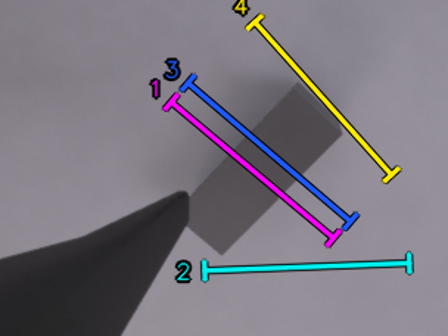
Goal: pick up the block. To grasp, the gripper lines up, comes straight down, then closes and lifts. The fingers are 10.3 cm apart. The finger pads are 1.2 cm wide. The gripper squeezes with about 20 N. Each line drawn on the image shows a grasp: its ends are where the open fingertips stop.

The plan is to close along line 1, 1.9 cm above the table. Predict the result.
It's held firmly, and lifts cleanly.
